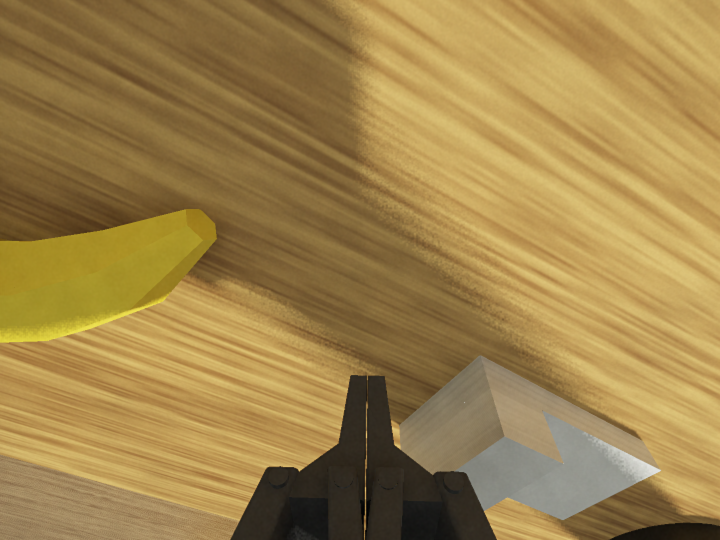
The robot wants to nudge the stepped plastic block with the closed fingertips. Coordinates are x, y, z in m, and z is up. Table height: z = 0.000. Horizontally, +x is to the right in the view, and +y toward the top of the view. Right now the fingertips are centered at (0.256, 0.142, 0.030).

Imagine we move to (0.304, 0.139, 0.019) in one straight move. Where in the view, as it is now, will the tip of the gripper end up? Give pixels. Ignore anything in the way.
(507, 381)

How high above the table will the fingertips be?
0.019 m

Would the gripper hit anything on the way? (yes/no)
yes

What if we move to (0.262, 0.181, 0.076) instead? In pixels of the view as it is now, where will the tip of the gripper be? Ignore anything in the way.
(403, 473)

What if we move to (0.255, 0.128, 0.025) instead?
(364, 414)

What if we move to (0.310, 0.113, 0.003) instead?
(499, 396)

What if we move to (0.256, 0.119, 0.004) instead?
(367, 384)
